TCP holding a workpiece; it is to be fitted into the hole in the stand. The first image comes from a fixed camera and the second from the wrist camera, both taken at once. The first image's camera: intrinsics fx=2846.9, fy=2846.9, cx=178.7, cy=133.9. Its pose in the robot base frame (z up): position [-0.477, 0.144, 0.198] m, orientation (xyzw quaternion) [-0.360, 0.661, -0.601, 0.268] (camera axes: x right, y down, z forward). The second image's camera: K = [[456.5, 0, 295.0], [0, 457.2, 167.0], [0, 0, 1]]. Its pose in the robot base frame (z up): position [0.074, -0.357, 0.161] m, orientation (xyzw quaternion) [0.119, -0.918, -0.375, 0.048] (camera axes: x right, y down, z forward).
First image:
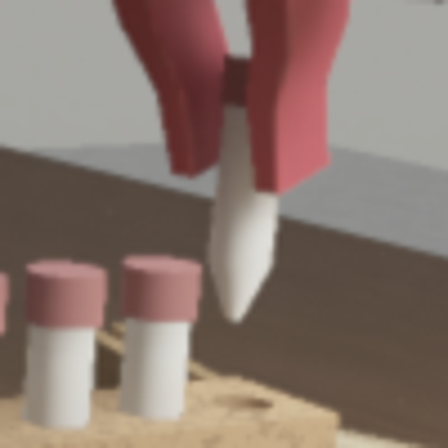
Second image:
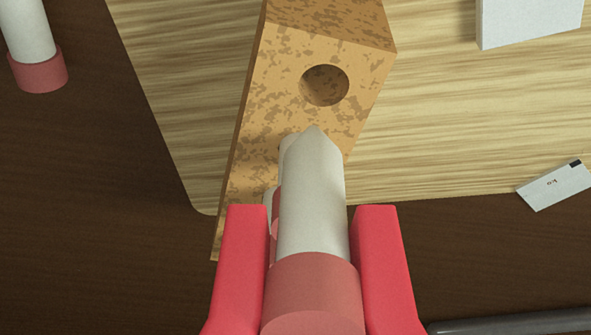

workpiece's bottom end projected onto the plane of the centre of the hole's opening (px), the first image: (225, 400)
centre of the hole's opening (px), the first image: (240, 402)
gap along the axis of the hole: 20.1 mm
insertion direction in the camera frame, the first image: [-0.08, 0.99, 0.13]
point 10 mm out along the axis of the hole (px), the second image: (325, 105)
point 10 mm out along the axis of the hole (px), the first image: (244, 362)
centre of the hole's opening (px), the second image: (323, 86)
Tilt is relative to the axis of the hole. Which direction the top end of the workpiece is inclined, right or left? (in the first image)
It is inclined to the right.
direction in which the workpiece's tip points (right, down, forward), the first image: [-0.11, 0.99, 0.04]
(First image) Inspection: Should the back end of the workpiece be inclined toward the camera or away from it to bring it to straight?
The back end should be inclined 5.3° toward the camera.
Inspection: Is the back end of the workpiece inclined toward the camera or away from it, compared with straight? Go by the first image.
The back end is inclined 5.3° away from the camera.
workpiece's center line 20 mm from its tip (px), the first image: (241, 236)
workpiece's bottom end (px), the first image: (232, 318)
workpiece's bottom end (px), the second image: (312, 130)
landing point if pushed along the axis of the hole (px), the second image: (311, 88)
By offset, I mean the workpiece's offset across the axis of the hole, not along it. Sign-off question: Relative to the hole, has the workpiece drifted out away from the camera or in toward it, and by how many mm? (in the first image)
Out away from the camera, 1.5 mm
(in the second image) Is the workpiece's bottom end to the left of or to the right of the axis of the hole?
left
